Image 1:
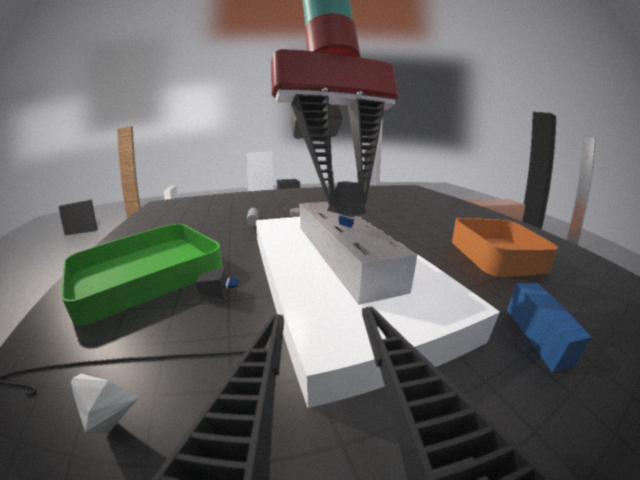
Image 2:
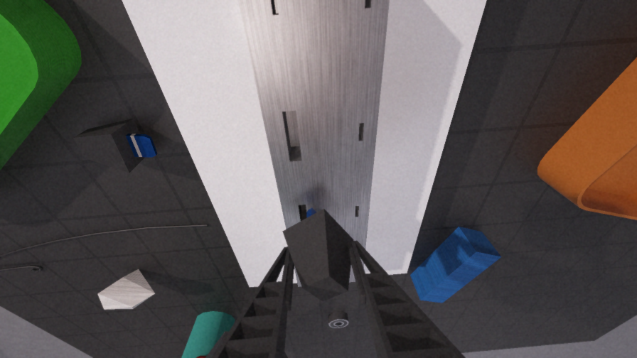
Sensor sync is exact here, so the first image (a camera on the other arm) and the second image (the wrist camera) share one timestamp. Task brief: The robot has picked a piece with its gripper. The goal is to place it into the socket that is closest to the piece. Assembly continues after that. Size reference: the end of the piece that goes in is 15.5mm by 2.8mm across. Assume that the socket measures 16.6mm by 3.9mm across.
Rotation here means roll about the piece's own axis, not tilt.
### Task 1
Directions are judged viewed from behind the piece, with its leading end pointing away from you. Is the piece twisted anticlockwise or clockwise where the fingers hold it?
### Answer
Anticlockwise
